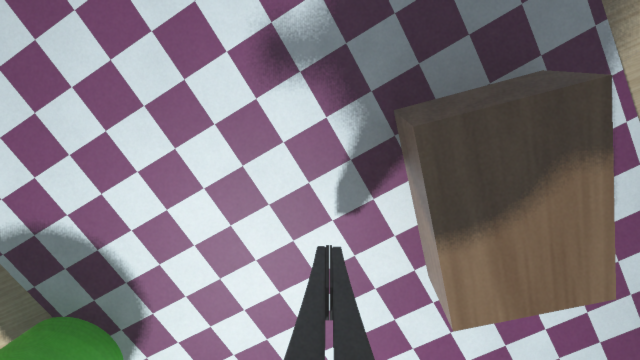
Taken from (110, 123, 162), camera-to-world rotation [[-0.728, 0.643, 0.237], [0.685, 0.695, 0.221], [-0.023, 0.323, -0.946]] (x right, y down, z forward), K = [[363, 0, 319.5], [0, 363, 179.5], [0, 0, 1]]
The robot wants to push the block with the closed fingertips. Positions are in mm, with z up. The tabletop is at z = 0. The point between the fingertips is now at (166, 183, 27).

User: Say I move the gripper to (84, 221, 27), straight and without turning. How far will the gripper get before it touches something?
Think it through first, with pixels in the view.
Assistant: Path of the gripper's tip: (329, 259) to (546, 200)
Height above the table: 27 mm to 27 mm
After 35 mm, a finger hits the block at (435, 237).
Answer: About 35 mm

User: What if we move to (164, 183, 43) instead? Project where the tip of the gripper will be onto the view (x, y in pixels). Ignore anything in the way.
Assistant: (332, 278)

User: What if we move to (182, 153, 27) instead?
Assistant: (251, 236)

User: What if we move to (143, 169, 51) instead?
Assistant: (349, 231)

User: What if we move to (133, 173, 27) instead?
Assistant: (372, 194)

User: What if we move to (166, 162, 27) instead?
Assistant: (295, 227)
